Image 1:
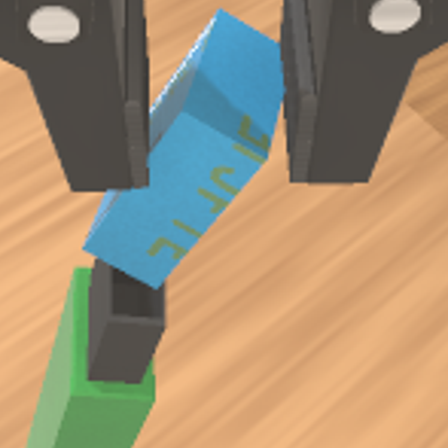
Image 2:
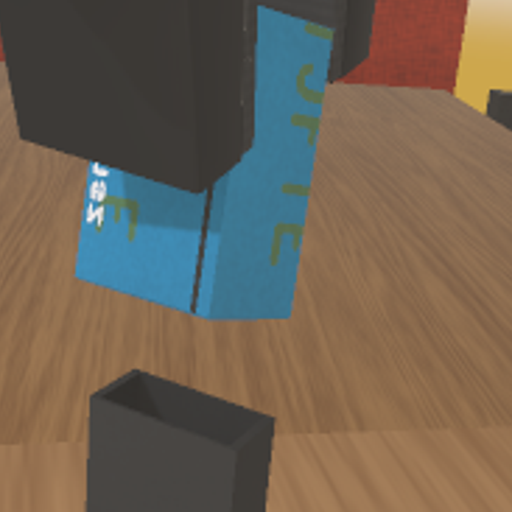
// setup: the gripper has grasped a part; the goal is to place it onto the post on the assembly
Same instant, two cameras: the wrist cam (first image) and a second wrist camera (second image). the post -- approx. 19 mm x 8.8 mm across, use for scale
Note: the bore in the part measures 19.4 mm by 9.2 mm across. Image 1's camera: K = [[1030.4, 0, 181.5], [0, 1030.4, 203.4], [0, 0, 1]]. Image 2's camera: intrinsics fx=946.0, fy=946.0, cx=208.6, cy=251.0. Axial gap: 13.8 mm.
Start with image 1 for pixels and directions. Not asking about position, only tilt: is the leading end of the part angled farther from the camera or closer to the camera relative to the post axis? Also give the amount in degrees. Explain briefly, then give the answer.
Leading end at [139, 215]
20 mm back along its center line: [207, 125]
If it were straight, that would be at [169, 125]
The difference has a component of 16.4 px farther from the camera
At about 6.02 px/mm, that's 16.4 / 6.02 = 2.7 mm
Its top leans asin(2.7 / 20) = 8° that way, so its leading end points closer to the camera
=> 8° closer
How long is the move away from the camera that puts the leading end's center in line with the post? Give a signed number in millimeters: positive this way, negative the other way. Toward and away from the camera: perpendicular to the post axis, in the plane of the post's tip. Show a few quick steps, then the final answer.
Image 1: leading end at [139, 215], post at [136, 267]
Image 2: leading end at [177, 298], post at [181, 406]
Let g be the gap along the axis, d the offset away from image 1's camera, and s the offset to the right in image 1
s ≈ -2.2 mm
In image 1 it looks 6.9 mm out along the axis: 0.55 g + 0.84 d + 0.01 s = 6.9
In image 2 it looks 11.1 mm out along the axis: 0.87 g + 0.36 d + 0.33 s = 11.1
Solving: g = 14.0 mm, d = -0.9 mm
=> 0.9
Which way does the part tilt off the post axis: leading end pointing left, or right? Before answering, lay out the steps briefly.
Leading end at [139, 215]
20 mm back along its center line: [207, 125]
If it were straight, that would be at [169, 125]
The difference has a component of 35.4 px right
At about 8.0 px/mm, that's 35.4 / 8.0 = 4.4 mm
Its top leans asin(4.4 / 20) = 13° that way, so its leading end points left
=> Left
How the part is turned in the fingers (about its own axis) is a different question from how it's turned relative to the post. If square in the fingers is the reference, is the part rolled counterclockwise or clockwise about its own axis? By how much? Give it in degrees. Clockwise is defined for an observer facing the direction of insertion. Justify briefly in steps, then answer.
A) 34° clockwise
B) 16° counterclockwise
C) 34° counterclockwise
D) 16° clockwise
Across its leading end, its midline runs from [103, 196] to [174, 234]
Square in the fingers, that would run from [101, 204] to [175, 226]
So it's rolled about 16° clockwise
=> D
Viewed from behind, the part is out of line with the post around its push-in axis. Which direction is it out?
Clockwise
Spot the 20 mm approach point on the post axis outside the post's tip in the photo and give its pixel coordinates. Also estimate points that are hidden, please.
[164, 191]
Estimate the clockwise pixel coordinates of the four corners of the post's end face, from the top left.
[108, 212], [164, 218], [166, 326], [107, 321]
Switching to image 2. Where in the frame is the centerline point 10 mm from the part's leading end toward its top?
[191, 203]
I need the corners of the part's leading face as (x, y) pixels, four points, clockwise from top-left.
[74, 278], [154, 280], [290, 319], [208, 320]
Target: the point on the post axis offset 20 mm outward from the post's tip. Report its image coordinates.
[193, 236]
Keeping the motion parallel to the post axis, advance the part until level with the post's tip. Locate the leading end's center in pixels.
[170, 415]
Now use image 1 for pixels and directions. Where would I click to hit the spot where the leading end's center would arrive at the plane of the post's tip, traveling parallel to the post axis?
[121, 266]
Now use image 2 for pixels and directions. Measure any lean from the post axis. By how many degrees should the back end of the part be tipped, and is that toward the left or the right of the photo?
4°, toward the left.
